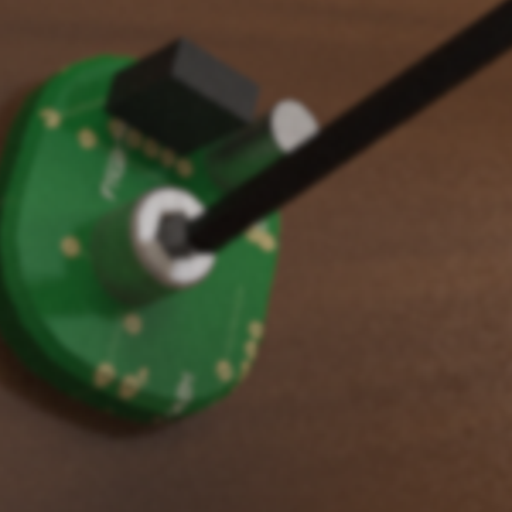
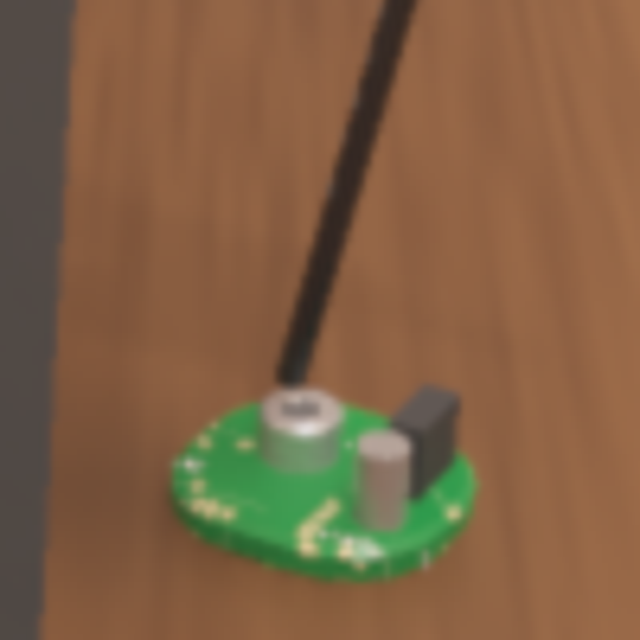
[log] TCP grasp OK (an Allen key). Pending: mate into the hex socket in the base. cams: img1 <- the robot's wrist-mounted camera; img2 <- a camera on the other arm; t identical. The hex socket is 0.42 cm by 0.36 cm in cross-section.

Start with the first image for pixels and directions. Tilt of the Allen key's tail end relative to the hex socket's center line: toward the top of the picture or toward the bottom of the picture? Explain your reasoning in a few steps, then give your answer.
Tip at (197, 240)
20 mm back along its center line: (396, 102)
If it were straight, that would be at (391, 147)
The difference has a component of 39.1 px toward the top of the picture
At about 13.64 px/mm, that's 39.1 / 13.64 = 2.9 mm
Its tail end leans asin(2.9 / 20) = 8° that way, so its tip points toward the bottom of the picture
Answer: Up

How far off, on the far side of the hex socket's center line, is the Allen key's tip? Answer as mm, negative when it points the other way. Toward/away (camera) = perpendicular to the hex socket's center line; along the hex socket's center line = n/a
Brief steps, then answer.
The first image: tip at (197, 240), hex socket at (177, 235)
The second image: tip at (289, 381), hex socket at (301, 407)
Let g be the gap along the axis, d the offset away from the first image's camera, and s the offset downward in the first image
s ≈ 1.0 mm
In the first image it looks 1.1 mm out along the axis: 0.71 g + 0.7 d = 1.1
In the second image it looks 2.6 mm out along the axis: 0.86 g - 0.48 d - 0.17 s = 2.6
Solving: g = 2.6 mm, d = -1.1 mm
Answer: -1.1

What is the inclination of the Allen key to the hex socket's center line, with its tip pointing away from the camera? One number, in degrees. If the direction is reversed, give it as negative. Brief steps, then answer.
If it were straight, the Allen key would be seen about 46° from end-on
It's seen about 56° from end-on
Its tail end leans 56 - 46 = 10° further from the camera, so its tip points nearer to the camera
Answer: -10
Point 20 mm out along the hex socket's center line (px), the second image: (309, 227)
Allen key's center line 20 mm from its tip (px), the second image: (336, 217)
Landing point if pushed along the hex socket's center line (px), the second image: (288, 404)
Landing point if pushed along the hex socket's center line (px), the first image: (174, 251)
